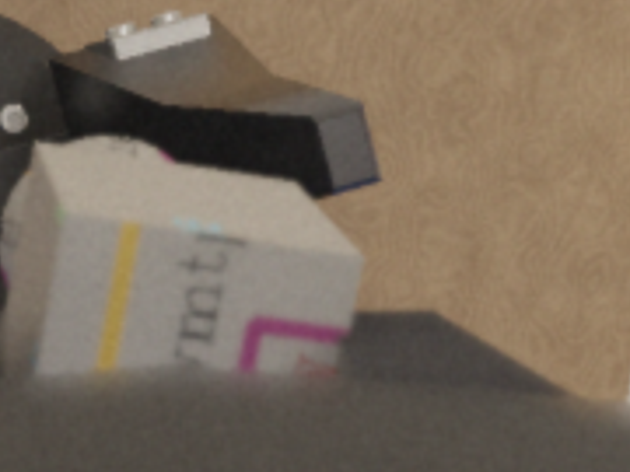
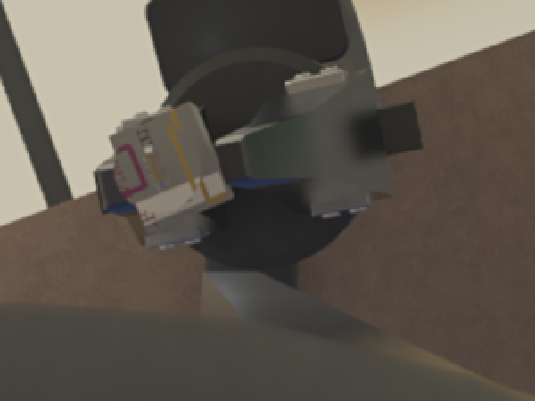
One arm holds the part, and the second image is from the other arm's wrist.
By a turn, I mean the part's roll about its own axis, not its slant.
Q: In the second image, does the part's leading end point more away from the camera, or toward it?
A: toward
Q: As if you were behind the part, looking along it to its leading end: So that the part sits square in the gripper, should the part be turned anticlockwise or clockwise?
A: anticlockwise
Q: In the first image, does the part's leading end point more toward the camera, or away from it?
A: away
